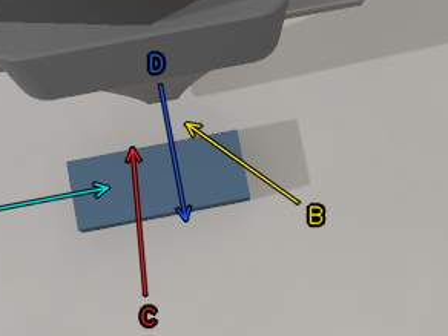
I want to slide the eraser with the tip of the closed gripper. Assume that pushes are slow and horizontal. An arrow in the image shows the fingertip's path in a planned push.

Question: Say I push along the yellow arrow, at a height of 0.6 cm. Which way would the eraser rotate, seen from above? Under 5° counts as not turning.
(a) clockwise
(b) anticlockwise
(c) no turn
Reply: b
